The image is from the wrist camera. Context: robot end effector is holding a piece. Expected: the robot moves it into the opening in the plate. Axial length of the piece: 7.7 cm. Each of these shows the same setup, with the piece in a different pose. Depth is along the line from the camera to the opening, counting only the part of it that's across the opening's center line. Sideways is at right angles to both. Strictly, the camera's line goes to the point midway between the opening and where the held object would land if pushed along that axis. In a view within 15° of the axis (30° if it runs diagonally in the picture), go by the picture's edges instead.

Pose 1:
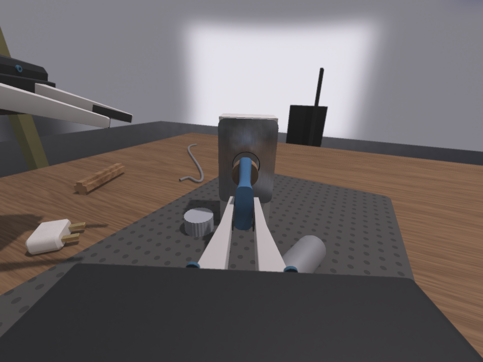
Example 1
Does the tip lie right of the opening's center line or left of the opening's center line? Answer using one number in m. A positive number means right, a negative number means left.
-0.001
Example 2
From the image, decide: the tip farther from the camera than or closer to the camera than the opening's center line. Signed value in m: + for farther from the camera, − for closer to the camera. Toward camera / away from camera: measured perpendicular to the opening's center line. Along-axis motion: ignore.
-0.001
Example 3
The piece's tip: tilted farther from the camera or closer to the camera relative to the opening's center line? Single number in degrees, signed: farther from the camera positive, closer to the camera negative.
0
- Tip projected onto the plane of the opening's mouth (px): [245, 164]

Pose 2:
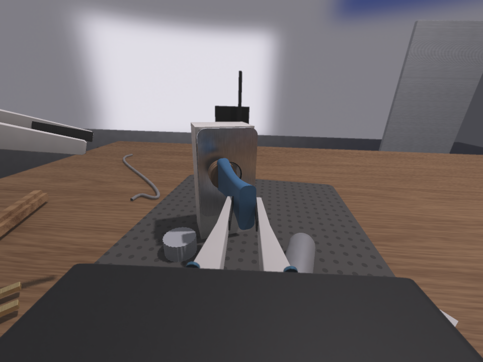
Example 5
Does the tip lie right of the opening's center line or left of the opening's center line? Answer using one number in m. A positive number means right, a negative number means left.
-0.010
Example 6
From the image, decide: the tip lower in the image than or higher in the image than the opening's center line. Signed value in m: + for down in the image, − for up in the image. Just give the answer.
-0.009
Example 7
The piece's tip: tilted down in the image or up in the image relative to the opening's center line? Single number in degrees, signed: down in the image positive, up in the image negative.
0
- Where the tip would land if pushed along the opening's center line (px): [218, 169]

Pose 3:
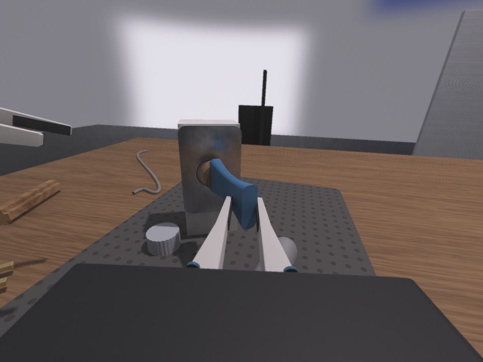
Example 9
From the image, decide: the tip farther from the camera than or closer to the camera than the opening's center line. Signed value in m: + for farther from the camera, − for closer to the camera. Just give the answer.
-0.006
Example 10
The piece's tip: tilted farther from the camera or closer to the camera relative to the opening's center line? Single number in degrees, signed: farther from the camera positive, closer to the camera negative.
-2
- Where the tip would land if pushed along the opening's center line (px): [211, 168]

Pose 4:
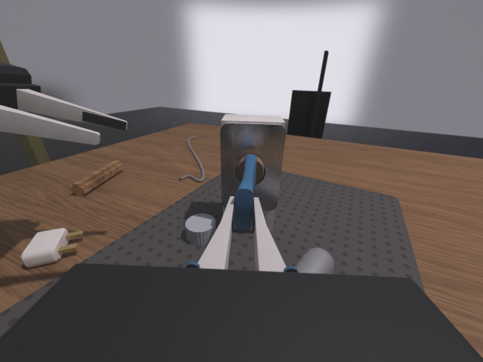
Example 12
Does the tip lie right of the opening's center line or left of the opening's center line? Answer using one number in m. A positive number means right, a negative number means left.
0.001
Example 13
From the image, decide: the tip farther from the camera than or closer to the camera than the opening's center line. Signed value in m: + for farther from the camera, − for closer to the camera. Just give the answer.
-0.008
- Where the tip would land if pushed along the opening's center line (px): [250, 165]

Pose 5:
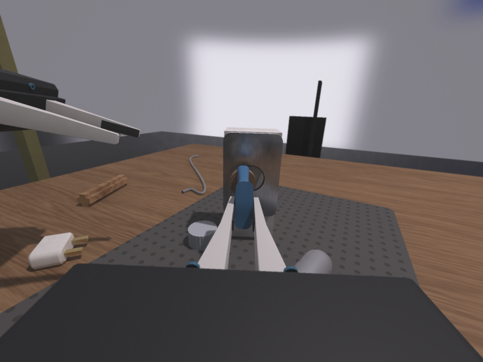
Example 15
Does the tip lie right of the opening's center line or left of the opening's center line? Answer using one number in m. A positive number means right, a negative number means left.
-0.009
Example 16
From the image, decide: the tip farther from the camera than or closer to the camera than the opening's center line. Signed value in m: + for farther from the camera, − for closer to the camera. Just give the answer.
-0.004
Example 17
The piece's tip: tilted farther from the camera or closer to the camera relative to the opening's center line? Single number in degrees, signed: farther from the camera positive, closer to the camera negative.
7
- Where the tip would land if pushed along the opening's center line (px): [243, 175]

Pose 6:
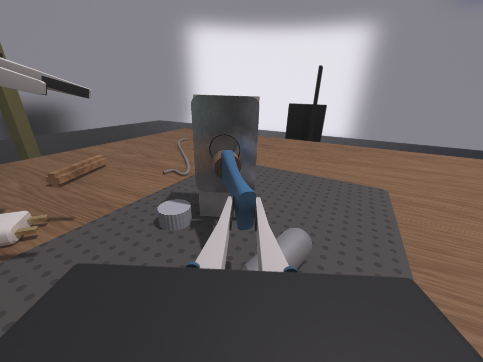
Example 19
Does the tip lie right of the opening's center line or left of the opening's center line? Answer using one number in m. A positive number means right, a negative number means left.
0.004
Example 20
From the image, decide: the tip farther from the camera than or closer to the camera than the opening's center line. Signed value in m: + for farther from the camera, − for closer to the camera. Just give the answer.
0.009
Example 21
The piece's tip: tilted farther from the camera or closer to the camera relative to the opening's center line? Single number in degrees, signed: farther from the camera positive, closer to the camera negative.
-3
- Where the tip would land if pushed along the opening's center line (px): [225, 159]

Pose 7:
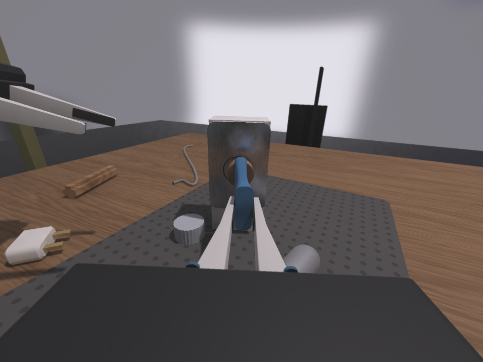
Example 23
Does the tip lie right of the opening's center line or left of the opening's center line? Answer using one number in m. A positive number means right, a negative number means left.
0.003
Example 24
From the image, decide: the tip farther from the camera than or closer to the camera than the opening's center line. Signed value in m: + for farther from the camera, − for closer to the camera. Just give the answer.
-0.004
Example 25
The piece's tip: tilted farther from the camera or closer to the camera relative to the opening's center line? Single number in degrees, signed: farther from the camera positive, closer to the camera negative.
1
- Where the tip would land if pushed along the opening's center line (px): [240, 167]

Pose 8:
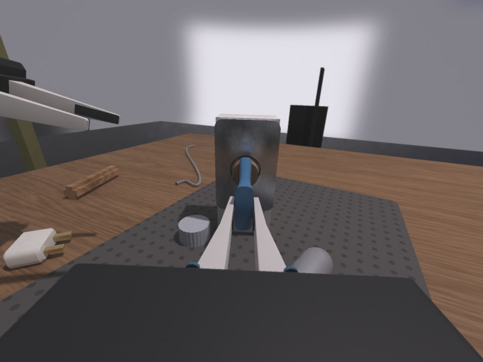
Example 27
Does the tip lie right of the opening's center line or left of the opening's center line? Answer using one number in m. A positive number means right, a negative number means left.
0.000
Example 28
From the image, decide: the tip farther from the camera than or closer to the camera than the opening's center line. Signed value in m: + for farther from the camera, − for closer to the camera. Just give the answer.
0.000
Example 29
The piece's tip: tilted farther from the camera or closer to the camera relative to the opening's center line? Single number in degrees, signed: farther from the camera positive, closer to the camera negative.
0
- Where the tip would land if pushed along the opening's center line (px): [245, 170]
